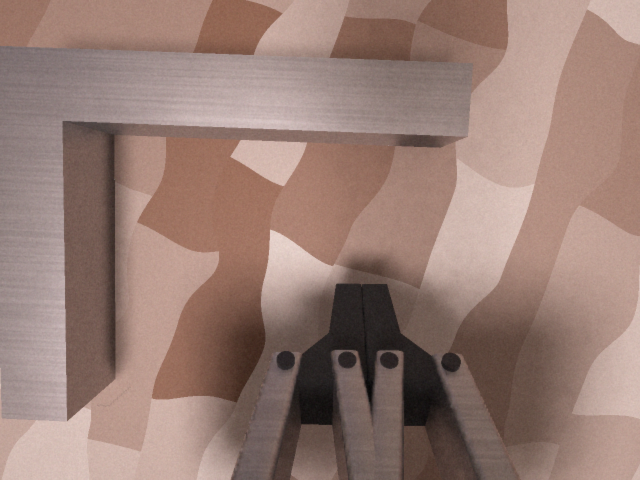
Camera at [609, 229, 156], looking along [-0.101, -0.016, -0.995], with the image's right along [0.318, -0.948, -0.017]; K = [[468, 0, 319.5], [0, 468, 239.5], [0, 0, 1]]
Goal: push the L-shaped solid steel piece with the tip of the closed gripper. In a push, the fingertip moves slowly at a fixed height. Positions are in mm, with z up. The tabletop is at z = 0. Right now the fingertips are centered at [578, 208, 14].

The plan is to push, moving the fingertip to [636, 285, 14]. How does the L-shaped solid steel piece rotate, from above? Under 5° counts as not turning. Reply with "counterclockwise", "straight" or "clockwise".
counterclockwise
